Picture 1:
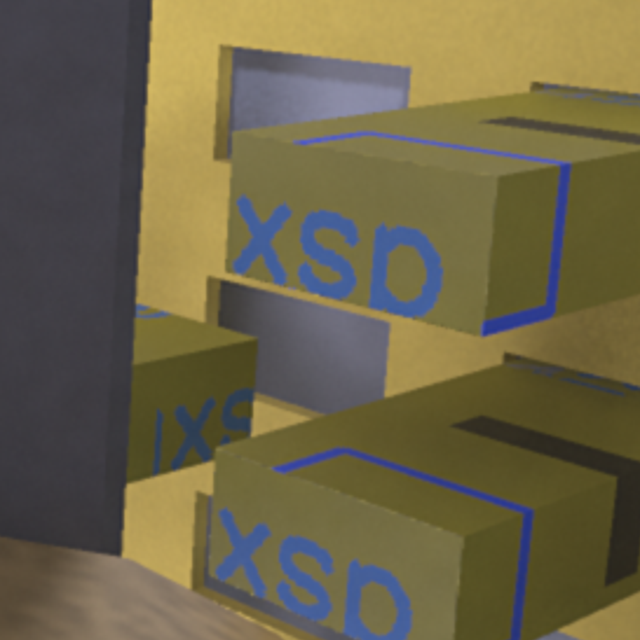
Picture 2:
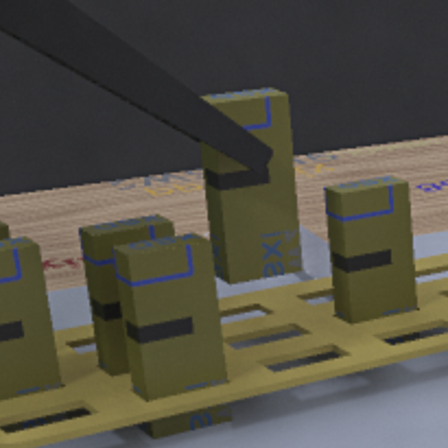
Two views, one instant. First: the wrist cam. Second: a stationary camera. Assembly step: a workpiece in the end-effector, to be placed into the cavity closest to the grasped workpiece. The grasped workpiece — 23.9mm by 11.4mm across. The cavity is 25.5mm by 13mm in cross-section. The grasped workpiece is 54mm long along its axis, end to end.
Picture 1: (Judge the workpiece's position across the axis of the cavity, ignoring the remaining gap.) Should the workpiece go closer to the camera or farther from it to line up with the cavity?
Farther
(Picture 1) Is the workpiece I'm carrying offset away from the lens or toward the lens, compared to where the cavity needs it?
It's offset toward the lens.
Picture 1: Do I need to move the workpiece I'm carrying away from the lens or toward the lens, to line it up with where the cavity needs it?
I need to move it away from the lens.
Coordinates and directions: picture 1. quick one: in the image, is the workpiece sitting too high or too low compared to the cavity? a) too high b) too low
a
